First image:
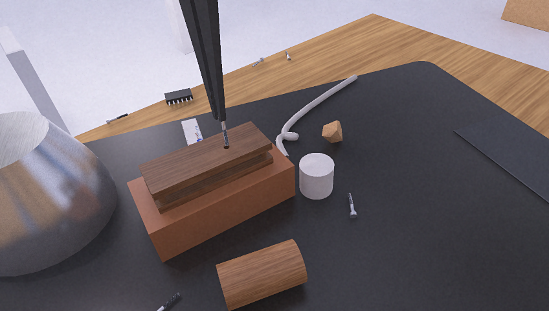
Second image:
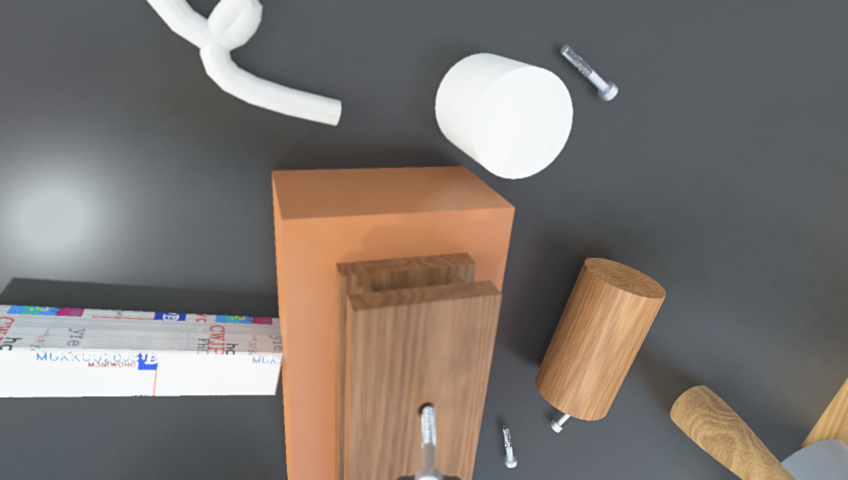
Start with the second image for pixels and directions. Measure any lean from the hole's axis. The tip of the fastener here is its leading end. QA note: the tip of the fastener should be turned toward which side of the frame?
Left
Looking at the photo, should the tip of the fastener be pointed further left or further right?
It should be pointed further left.
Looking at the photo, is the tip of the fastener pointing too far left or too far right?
It's pointing too far right.
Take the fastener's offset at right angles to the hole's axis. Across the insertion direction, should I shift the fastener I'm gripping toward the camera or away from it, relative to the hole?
I should shift it away from the camera.
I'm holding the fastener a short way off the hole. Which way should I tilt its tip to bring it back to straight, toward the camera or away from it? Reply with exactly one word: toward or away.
toward
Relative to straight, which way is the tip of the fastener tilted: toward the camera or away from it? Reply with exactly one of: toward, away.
away
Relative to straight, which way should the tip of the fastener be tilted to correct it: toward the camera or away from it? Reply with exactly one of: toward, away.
toward
